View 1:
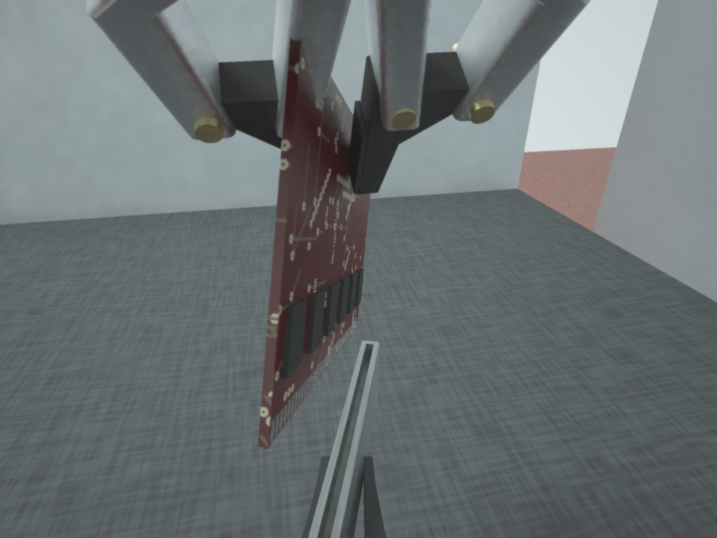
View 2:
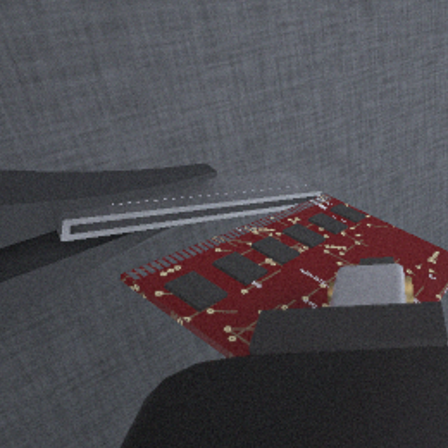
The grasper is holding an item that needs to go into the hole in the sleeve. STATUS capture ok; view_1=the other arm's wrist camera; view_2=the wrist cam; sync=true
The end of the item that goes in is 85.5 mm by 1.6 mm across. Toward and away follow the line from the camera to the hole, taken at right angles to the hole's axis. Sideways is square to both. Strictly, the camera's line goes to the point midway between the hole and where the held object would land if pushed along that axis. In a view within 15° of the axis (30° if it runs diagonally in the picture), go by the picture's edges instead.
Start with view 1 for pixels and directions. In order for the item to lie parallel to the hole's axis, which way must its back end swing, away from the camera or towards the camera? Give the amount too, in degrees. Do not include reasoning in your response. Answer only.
18.0° towards

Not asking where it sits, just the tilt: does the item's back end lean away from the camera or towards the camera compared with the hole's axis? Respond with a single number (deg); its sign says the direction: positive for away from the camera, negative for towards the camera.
18.0

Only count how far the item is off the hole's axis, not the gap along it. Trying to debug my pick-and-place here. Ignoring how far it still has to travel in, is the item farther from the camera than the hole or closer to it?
Farther

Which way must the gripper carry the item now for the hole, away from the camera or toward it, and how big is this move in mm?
Toward the camera, 1.0 mm.

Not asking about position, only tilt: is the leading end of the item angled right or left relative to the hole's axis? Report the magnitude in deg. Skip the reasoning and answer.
7.3° left

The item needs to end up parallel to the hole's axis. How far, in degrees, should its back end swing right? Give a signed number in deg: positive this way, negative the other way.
-7.3

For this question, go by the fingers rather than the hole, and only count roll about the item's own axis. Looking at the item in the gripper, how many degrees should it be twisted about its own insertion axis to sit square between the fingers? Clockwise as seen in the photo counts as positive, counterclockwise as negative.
-18.4°

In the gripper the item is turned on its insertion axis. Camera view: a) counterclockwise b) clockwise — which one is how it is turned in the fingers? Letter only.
b

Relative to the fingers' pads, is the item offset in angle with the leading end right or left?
Left

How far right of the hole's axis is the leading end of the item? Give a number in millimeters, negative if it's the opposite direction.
-5.1

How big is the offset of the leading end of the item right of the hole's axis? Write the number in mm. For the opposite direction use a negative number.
-5.1

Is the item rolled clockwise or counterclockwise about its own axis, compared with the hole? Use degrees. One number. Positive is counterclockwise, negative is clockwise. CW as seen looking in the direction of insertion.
-0.6

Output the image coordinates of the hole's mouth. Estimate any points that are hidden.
[348, 432]

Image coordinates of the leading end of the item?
[326, 364]

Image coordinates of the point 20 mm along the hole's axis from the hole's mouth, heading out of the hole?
[347, 372]

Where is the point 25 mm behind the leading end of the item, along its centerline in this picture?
[336, 265]

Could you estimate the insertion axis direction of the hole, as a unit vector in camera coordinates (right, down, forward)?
[0.01, 0.91, 0.41]

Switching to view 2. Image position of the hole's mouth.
[218, 211]

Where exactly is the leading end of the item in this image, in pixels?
[251, 224]

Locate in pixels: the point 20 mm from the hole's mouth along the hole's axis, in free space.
[245, 236]

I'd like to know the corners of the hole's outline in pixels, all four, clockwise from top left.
[74, 224], [315, 195], [314, 202], [73, 234]

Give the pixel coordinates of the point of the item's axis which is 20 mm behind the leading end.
[301, 252]

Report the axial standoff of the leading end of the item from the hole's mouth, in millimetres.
22.1

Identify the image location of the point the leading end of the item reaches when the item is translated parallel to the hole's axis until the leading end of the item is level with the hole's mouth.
[220, 197]

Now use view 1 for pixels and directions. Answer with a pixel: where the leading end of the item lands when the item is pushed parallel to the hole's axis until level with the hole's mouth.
[330, 431]
